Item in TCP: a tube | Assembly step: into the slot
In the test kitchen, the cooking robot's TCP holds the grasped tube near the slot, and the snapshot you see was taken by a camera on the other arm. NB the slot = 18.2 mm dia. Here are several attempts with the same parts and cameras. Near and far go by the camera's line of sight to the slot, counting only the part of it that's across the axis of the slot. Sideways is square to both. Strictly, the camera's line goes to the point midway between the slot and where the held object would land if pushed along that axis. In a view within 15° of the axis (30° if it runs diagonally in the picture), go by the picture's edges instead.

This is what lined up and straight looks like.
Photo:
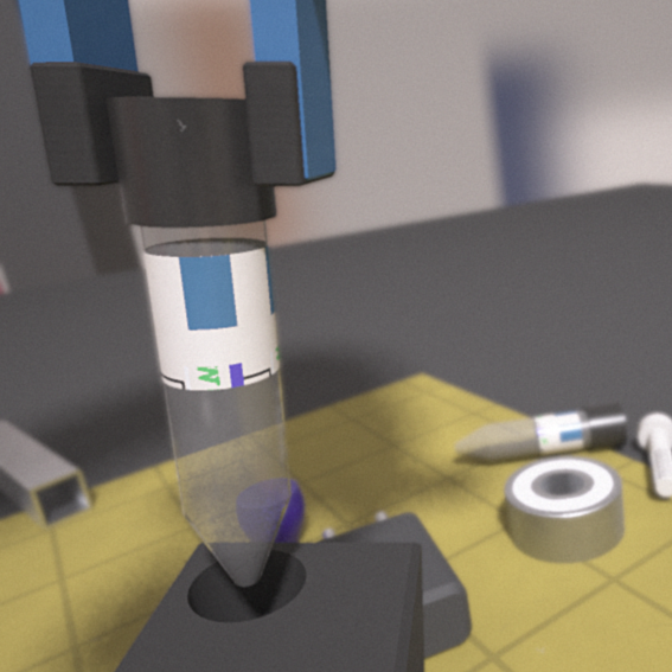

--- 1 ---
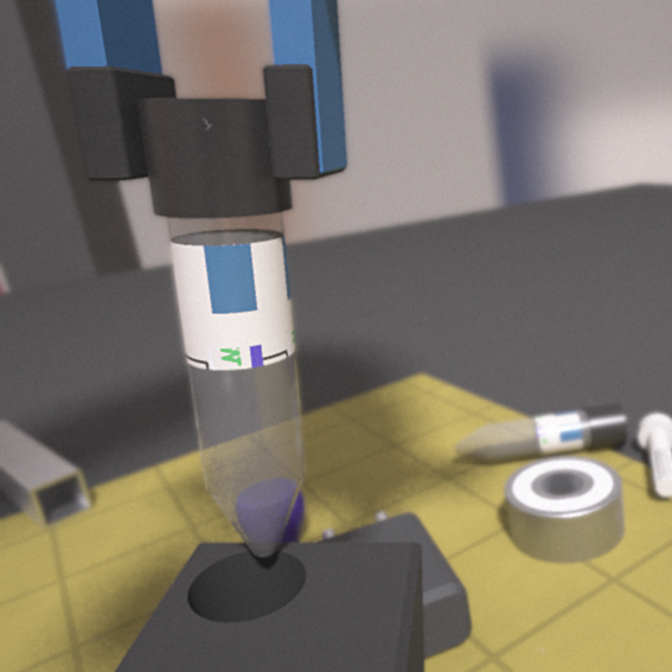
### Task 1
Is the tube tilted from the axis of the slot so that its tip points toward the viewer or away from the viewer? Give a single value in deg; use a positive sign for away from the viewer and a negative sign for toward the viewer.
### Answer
0
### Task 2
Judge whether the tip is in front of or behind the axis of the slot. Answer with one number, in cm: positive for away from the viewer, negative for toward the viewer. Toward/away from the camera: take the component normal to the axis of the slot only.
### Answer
0.7
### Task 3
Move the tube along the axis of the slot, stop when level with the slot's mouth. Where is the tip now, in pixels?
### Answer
(265, 555)

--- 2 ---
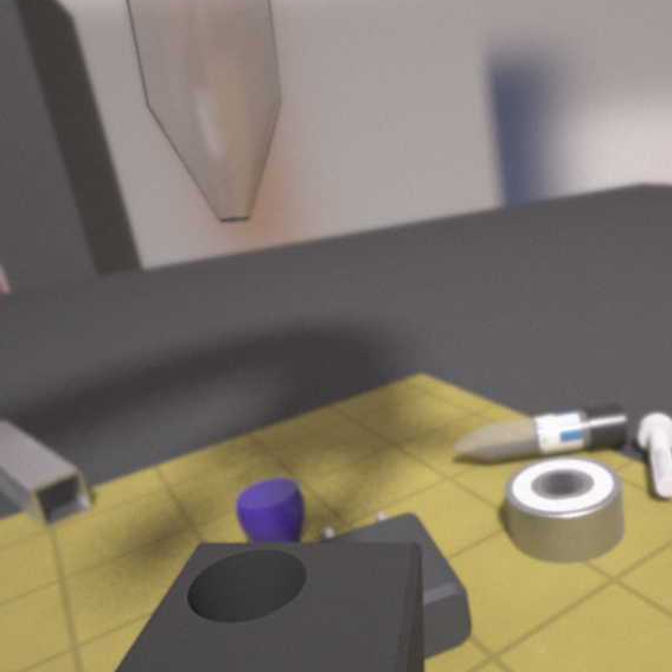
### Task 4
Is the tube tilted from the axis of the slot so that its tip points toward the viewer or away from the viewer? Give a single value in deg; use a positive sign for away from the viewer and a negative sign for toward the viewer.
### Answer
3
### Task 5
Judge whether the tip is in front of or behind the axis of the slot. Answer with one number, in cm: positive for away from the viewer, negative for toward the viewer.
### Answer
-0.4
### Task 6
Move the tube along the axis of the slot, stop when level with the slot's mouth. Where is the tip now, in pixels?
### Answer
(274, 593)

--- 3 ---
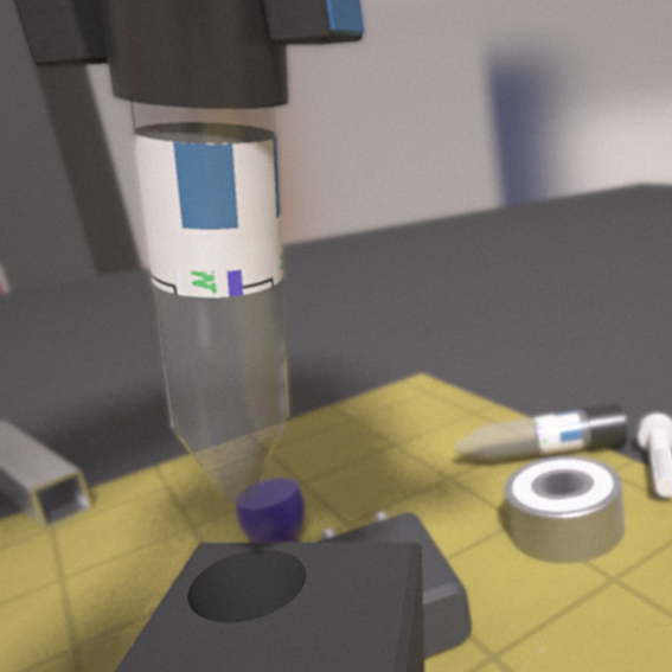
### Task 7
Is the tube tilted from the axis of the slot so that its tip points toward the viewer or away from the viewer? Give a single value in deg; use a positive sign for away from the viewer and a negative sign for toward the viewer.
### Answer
8
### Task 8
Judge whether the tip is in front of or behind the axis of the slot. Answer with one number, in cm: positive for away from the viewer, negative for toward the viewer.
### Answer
-0.1
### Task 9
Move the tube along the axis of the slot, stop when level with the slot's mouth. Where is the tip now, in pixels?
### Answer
(249, 587)

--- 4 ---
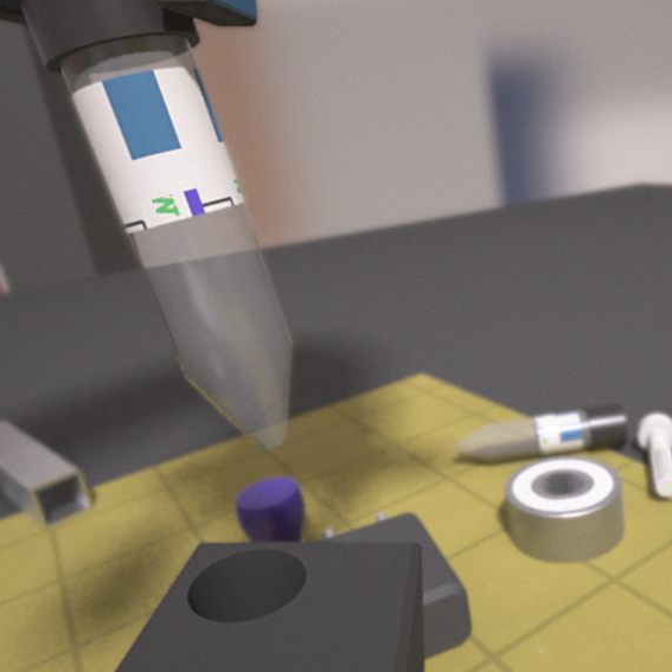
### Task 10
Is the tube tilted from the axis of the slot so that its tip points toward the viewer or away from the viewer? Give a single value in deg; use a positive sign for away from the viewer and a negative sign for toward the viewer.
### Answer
-6
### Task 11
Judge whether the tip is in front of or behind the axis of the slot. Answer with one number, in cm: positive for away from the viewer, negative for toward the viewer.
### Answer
0.1
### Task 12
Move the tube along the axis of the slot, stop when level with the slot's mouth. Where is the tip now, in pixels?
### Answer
(285, 572)

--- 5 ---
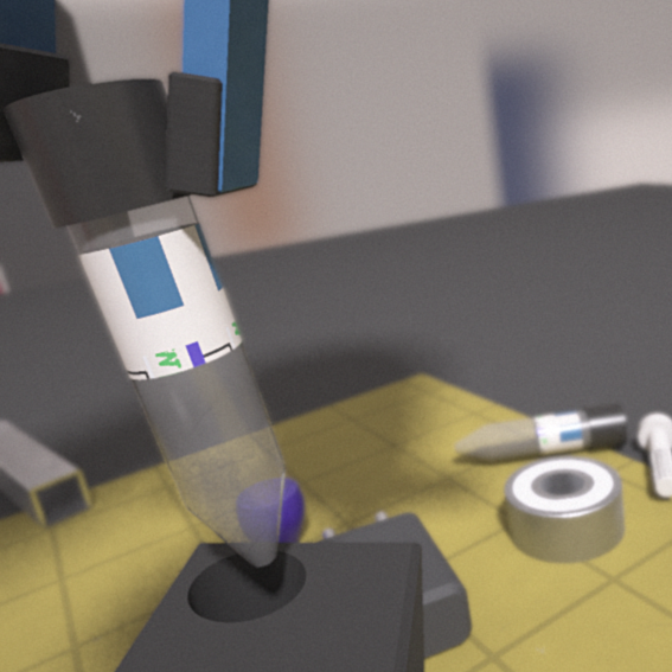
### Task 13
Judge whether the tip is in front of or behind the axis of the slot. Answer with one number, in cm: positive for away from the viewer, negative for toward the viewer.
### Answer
0.1
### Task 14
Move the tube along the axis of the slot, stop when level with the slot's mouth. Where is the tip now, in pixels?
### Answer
(266, 575)

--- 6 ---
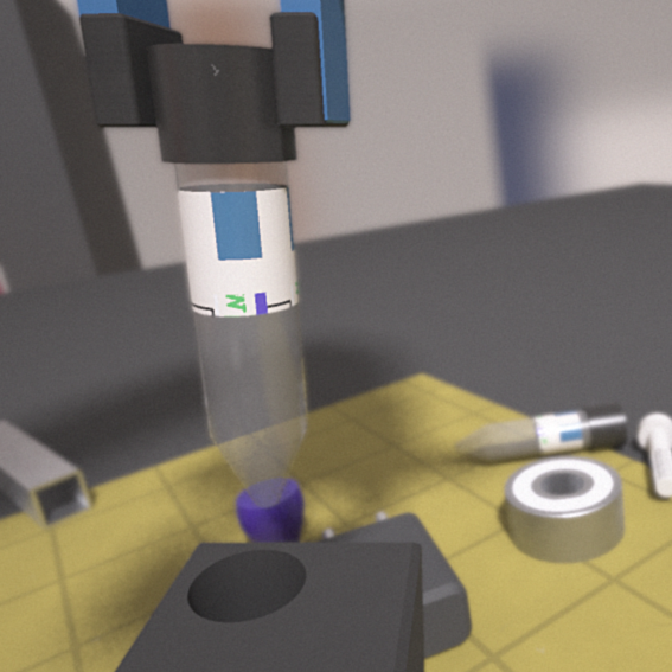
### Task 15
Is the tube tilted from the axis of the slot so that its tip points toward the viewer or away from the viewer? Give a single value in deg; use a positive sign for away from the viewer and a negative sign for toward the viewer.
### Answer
0
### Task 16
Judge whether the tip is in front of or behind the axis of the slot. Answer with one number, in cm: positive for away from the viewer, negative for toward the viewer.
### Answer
1.1
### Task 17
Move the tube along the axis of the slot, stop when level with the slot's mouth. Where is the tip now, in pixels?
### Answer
(271, 540)

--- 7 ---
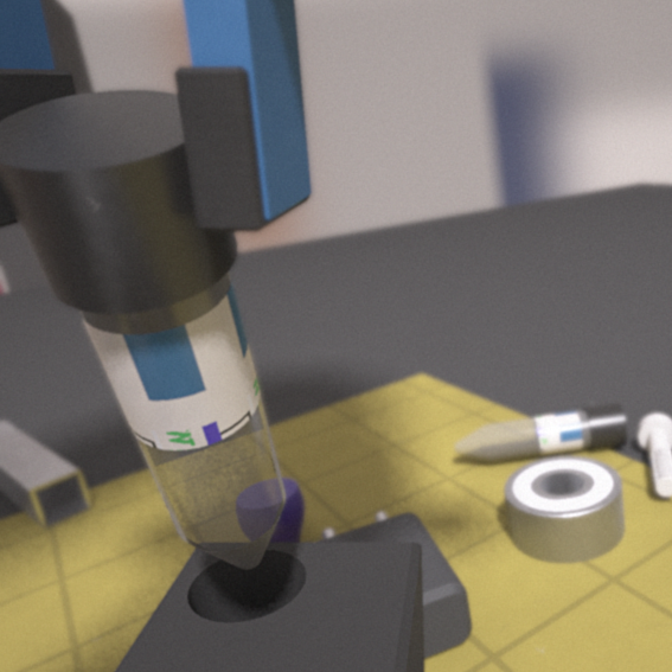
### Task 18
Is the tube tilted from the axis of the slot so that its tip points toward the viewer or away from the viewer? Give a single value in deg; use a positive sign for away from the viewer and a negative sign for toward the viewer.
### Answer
21
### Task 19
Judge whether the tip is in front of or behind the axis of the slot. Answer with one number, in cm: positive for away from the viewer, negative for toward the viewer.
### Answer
0.2
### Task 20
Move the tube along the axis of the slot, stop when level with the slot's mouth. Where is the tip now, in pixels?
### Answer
(251, 574)
